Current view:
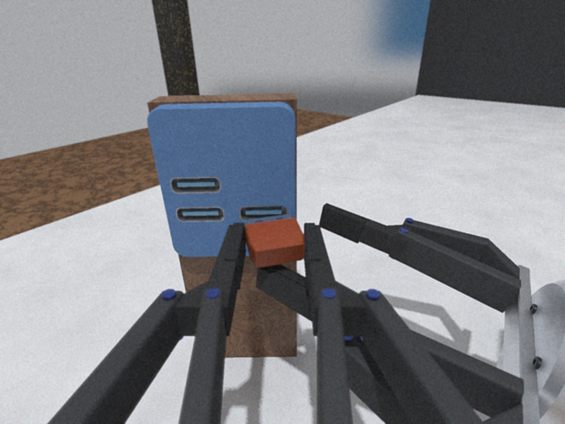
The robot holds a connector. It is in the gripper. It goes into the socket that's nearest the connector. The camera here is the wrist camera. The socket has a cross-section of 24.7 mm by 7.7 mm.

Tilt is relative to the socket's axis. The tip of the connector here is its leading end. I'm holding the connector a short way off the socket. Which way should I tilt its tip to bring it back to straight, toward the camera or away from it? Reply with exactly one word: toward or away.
away
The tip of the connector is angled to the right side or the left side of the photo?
It is angled to the left side.
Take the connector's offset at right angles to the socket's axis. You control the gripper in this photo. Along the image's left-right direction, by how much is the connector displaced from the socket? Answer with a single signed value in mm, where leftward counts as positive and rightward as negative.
-3 mm
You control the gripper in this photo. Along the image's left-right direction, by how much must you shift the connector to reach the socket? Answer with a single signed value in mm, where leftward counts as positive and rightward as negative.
+3 mm
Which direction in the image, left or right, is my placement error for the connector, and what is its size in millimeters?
Right, 3 mm
